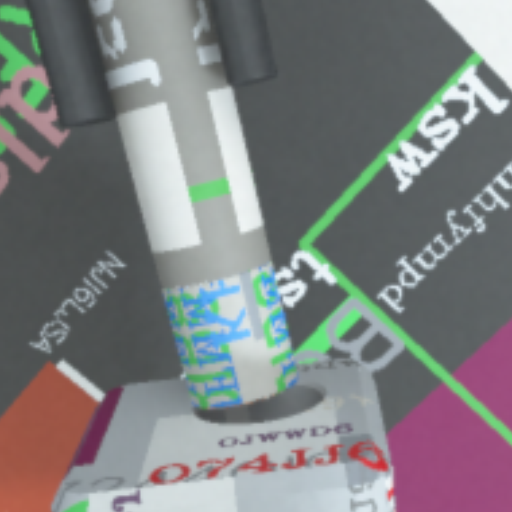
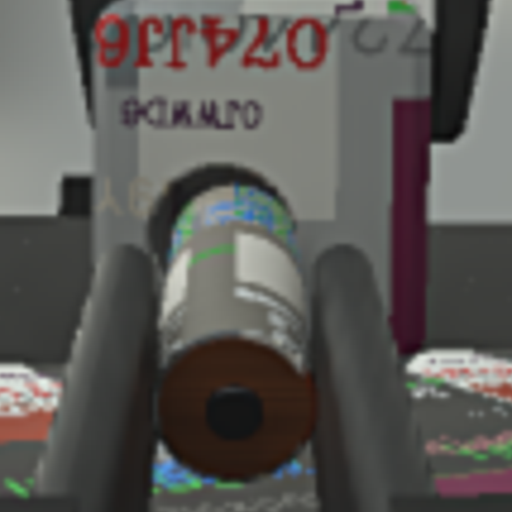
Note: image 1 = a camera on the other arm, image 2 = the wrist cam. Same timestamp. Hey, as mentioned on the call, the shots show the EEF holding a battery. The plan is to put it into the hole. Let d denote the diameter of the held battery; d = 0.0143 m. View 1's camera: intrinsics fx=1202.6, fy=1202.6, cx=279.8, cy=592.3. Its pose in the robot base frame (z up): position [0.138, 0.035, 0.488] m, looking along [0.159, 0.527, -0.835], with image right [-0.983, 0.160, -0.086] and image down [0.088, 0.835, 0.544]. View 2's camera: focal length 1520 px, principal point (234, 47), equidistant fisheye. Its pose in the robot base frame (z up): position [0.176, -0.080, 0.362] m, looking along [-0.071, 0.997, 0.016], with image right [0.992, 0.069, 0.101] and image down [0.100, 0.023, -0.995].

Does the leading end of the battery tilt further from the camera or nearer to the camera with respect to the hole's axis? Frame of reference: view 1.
Nearer

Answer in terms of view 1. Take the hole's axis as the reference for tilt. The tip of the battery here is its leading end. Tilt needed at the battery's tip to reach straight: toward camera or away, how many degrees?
Away, 5.7°
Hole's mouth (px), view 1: (259, 400)
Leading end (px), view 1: (246, 393)
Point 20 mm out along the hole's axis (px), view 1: (237, 246)
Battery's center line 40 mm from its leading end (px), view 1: (166, 69)
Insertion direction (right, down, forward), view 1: [0.13, 0.88, 0.45]
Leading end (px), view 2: (234, 244)
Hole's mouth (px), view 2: (221, 237)
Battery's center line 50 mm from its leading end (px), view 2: (234, 409)
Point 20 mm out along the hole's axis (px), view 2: (200, 273)
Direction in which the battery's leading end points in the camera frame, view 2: [0.00, -0.15, 0.99]
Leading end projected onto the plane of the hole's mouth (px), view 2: (235, 242)
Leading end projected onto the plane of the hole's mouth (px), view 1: (247, 400)
